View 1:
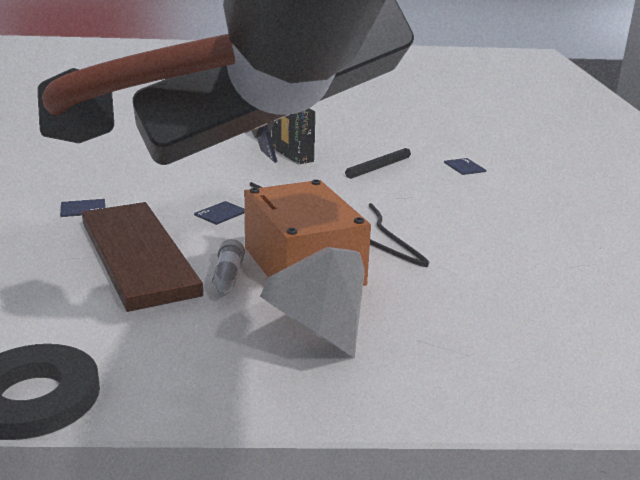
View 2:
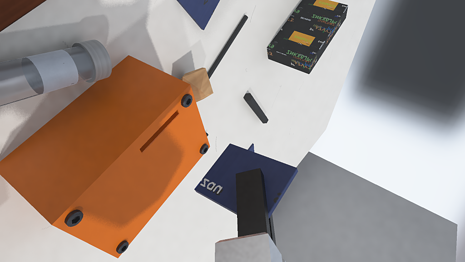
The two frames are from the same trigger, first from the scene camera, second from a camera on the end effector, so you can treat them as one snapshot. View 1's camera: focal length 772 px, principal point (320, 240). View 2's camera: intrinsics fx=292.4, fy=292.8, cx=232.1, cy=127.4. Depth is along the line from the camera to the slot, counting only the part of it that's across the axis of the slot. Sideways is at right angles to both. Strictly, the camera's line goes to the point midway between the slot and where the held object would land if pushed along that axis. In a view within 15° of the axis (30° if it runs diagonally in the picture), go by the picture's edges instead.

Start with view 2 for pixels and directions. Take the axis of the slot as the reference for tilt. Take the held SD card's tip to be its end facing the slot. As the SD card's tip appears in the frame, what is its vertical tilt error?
Tip tilted down

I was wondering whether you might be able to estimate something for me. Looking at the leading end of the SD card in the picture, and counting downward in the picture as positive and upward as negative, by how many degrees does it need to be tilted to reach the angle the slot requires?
-5°

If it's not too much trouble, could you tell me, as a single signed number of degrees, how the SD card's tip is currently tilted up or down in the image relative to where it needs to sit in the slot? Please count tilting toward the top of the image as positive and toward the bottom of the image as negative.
-5°

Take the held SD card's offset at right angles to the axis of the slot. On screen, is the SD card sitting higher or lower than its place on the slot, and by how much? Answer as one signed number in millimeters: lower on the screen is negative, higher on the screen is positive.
-2 mm

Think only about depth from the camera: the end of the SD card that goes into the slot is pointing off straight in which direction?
Away from the camera

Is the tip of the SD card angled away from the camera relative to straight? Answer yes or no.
yes
